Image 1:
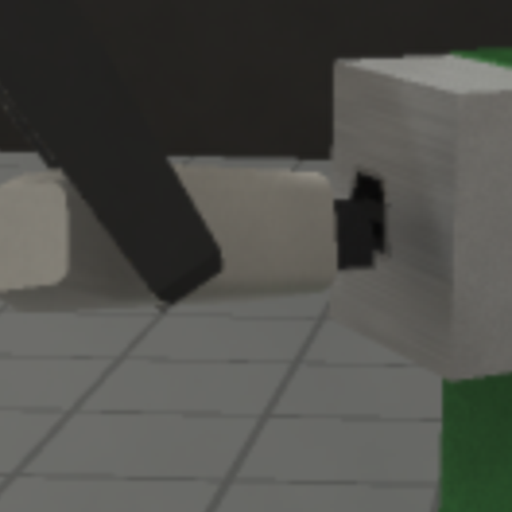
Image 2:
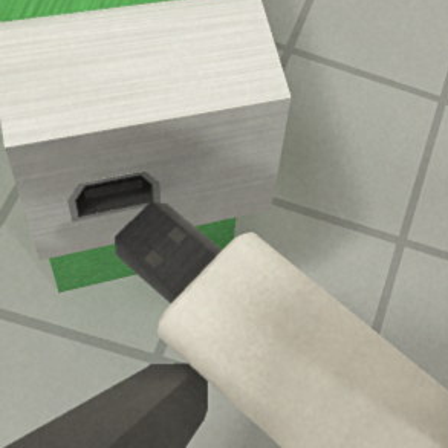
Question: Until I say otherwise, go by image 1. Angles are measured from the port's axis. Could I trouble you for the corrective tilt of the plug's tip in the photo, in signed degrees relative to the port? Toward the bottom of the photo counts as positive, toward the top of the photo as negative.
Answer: -3°
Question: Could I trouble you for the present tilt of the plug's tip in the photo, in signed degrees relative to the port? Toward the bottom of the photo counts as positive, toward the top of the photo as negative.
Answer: +3°
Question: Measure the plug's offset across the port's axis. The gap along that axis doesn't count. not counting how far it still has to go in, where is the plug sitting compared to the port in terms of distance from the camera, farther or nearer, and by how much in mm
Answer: nearer, 1.7 mm
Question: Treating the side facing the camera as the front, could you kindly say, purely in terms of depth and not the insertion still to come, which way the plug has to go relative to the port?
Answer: Toward the back
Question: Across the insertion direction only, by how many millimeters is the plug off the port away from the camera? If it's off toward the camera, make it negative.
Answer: -1.7 mm
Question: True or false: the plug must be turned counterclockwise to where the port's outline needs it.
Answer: False
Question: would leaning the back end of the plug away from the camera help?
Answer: yes
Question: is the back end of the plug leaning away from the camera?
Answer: no
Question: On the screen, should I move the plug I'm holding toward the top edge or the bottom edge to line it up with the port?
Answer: top
